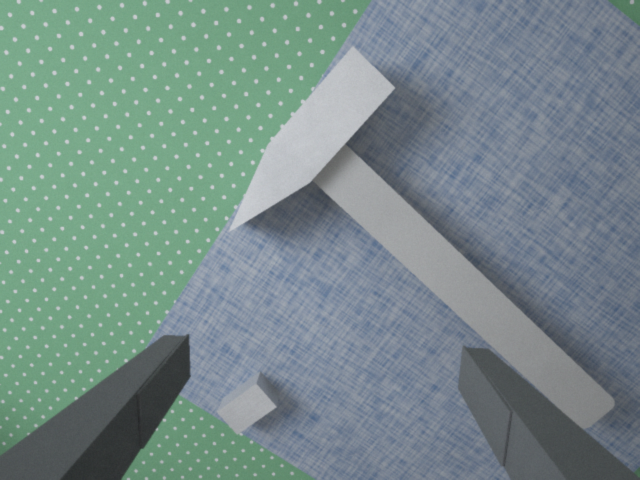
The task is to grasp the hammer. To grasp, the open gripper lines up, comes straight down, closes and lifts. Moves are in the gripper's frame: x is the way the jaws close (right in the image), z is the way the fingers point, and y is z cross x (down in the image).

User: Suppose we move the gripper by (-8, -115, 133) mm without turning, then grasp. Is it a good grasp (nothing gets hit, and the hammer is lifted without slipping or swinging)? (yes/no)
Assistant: no

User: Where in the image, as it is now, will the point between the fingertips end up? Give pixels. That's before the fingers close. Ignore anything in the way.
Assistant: (320, 58)

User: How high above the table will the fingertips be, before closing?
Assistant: 5 mm
